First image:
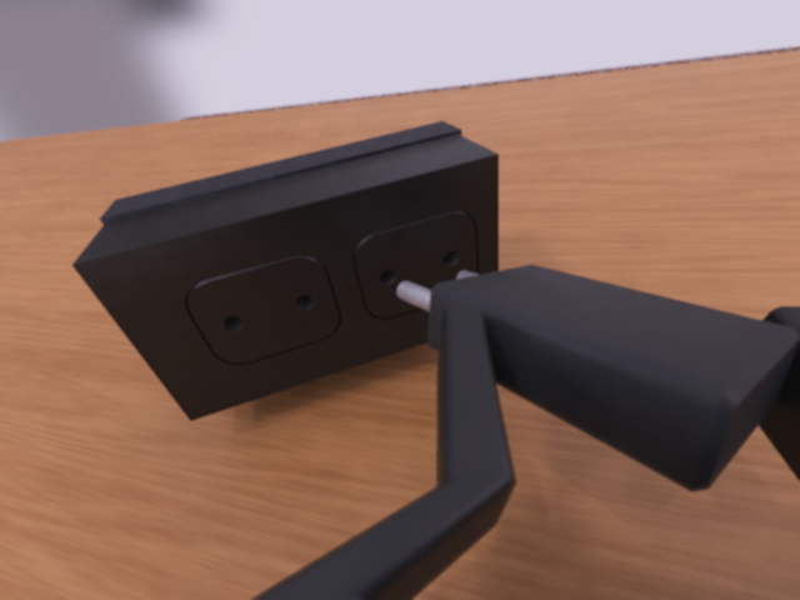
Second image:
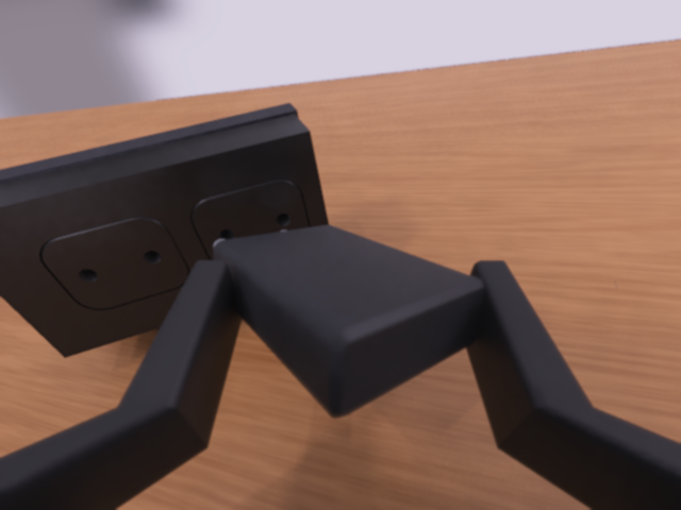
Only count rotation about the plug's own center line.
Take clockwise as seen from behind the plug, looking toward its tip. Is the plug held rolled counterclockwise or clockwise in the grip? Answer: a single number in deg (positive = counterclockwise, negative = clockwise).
-2.1
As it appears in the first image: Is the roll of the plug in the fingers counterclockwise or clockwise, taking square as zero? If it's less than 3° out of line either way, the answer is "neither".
neither
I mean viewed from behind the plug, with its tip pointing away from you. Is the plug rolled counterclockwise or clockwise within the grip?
clockwise
